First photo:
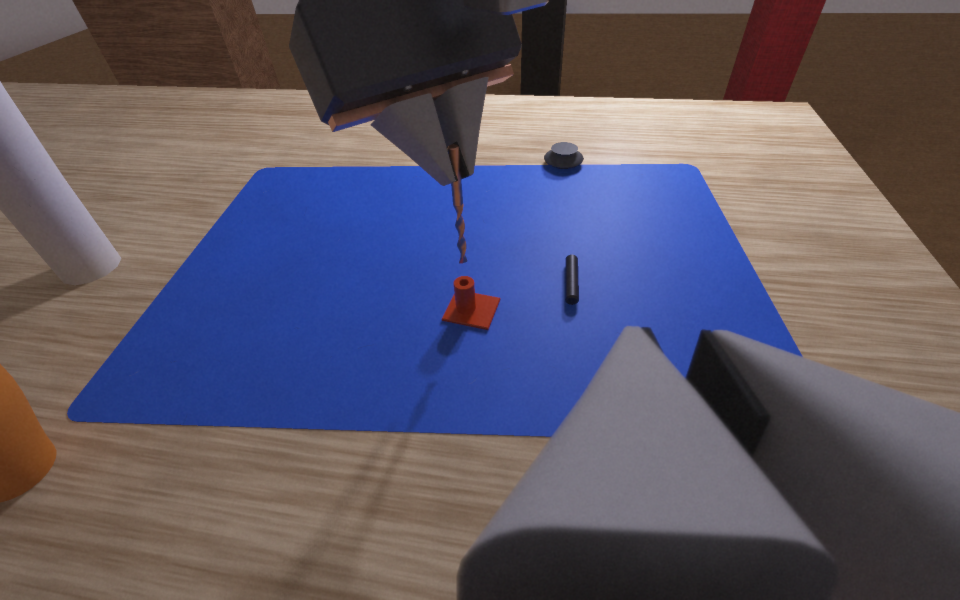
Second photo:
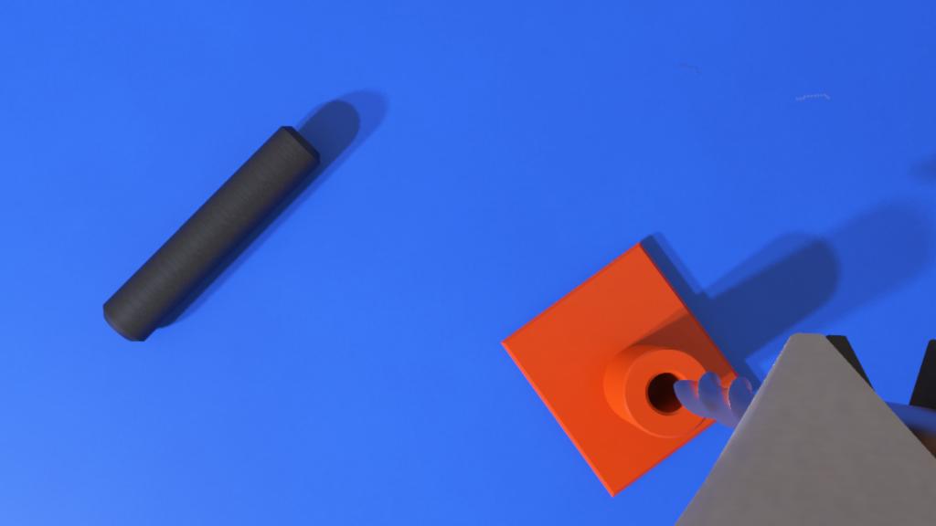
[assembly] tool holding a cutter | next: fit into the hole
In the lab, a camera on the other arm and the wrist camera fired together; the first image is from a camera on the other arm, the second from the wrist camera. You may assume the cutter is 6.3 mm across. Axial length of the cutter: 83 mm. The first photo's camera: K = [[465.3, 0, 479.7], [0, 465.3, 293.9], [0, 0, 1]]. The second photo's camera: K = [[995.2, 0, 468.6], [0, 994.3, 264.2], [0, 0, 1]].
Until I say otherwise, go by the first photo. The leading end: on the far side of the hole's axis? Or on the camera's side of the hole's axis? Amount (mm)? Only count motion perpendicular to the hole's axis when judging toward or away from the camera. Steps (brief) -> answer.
Leading end at (463,261), hole at (463,282)
Gap along the axis ≈ 20.0 mm
Pushed straight in, it lands at (464,283)
Its miss has a component of 1.2 px towards the camera
Scale that way ≈ 0.95 px/mm
Offset = 1.2 / 0.95 = 1.3 mm
Answer: Camera's side, 1.3 mm

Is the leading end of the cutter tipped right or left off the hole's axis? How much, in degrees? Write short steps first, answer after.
Leading end at (463,261)
50 mm back along its center line: (457,198)
If it were straight, that would be at (457,198)
The difference has a component of 0.0 px right
At about 1.66 px/mm, that's 0.0 / 1.66 = 0.0 mm
Its rear end leans asin(0.0 / 50) = 0° that way
Answer: 0°
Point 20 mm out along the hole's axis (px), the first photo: (461,260)
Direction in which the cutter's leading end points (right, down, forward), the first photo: [0.04, 0.72, 0.69]
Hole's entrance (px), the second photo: (668,392)
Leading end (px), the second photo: (694,390)
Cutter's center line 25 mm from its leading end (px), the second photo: (740,403)
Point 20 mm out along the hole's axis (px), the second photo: (694,401)
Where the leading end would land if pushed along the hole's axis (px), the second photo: (668,383)
